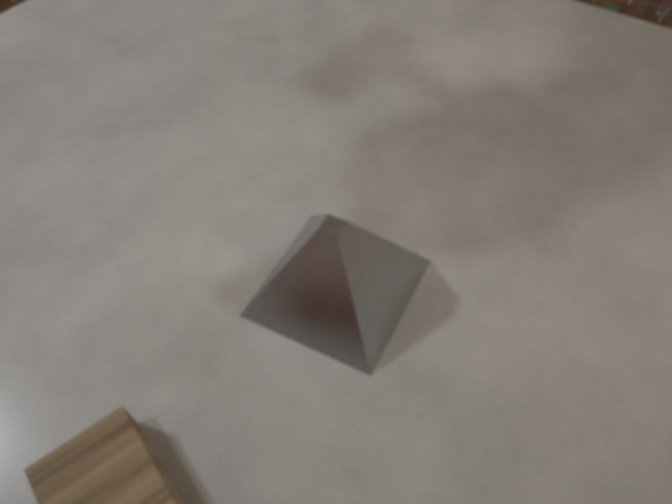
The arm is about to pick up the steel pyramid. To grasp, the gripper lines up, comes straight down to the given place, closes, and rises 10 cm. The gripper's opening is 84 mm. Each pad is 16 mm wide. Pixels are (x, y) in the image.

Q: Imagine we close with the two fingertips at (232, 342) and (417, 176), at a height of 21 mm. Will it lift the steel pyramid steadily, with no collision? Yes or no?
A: No
